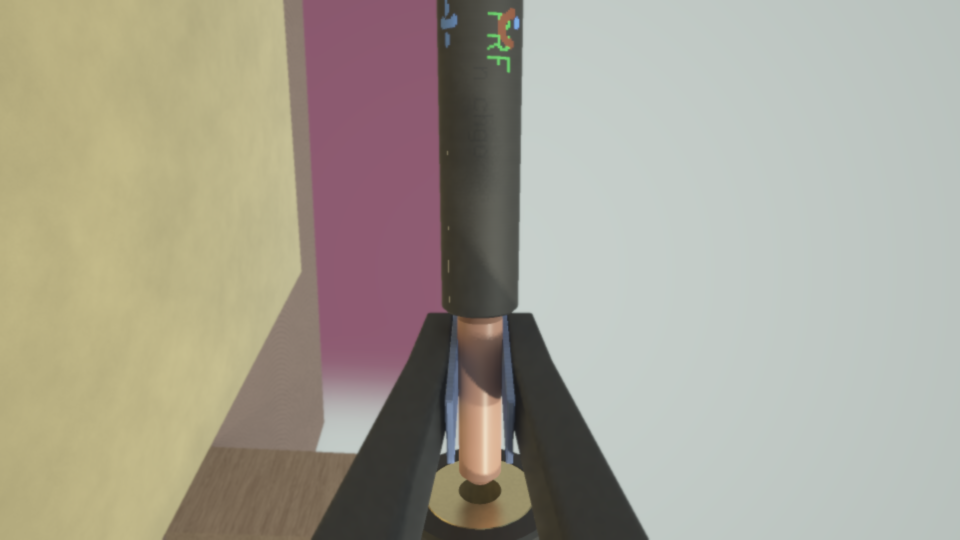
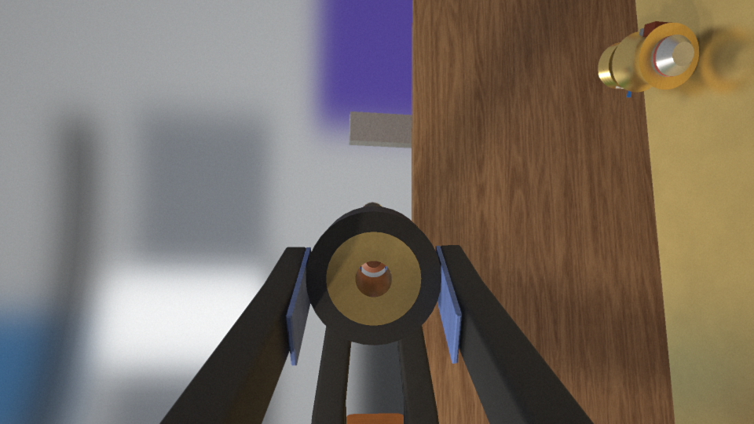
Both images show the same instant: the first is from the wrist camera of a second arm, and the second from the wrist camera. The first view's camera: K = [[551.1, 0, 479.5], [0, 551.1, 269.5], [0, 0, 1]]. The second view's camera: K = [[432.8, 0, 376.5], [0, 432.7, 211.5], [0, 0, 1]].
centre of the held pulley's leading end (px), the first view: (480, 489)
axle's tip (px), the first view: (479, 477)
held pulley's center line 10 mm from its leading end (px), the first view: (480, 530)
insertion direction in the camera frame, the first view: [0.00, -0.97, -0.24]
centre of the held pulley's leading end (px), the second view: (373, 262)
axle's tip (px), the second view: (373, 260)
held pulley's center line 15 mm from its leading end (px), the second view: (373, 273)
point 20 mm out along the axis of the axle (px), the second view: (373, 276)
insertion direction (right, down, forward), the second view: [-0.01, -0.10, 1.00]
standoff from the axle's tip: 2.9 mm
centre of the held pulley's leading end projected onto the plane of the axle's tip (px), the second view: (373, 260)
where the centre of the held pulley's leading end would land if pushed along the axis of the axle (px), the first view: (480, 477)

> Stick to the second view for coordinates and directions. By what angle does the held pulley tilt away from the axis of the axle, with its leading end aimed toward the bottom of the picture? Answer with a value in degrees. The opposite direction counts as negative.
1

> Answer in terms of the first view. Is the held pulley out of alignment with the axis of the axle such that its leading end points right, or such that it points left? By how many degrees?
0°
